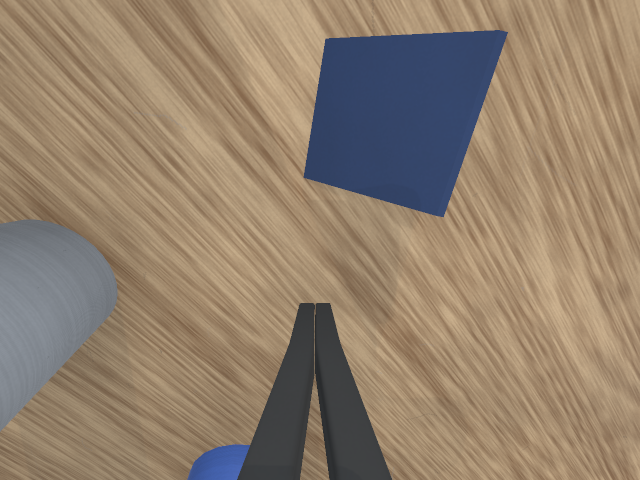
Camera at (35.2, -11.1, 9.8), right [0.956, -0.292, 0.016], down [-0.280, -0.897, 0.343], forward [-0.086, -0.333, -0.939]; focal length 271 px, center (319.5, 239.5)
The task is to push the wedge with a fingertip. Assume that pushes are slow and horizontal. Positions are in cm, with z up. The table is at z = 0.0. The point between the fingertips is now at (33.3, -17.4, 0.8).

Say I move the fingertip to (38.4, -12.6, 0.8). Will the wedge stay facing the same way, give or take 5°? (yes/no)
no

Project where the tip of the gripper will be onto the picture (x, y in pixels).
(421, 157)

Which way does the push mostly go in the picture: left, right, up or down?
up

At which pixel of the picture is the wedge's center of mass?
(393, 127)

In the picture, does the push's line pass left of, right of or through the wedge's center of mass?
Right of it

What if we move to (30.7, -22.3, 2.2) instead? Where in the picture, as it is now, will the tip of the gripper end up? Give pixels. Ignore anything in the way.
(291, 449)

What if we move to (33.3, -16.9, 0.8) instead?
(311, 308)
